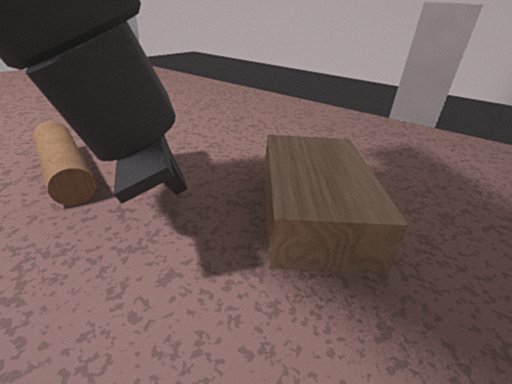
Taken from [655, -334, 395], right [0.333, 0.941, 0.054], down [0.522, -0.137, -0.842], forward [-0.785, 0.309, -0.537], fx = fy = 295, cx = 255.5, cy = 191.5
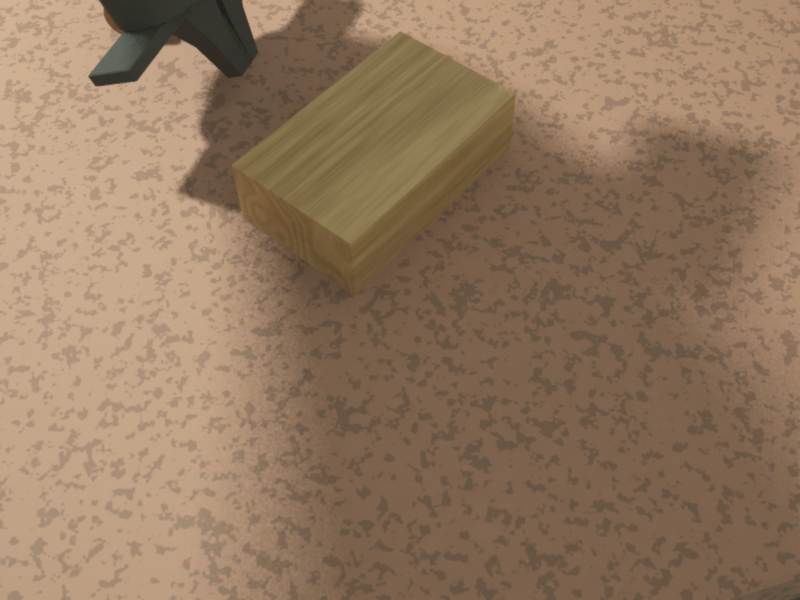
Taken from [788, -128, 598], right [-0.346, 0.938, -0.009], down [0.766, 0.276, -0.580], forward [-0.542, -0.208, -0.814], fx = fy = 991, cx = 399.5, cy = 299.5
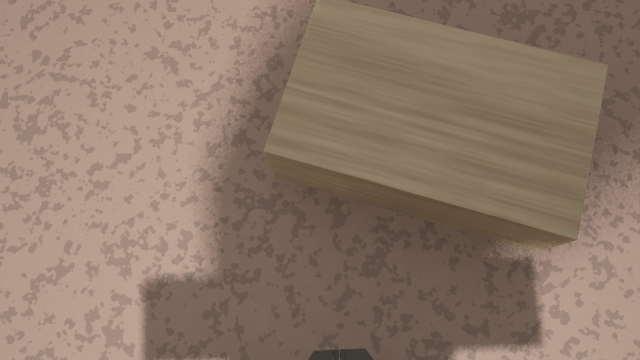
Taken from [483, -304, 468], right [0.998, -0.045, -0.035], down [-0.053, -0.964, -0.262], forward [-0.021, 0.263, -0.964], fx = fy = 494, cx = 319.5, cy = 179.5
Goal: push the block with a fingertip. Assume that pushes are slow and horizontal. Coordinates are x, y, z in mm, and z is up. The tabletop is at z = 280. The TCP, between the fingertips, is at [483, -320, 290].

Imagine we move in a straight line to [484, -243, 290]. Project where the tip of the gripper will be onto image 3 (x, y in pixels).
[333, 147]

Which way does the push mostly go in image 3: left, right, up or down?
up

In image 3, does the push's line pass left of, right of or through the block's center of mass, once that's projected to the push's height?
Left of it

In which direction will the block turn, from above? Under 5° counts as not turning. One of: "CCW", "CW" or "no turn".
CW
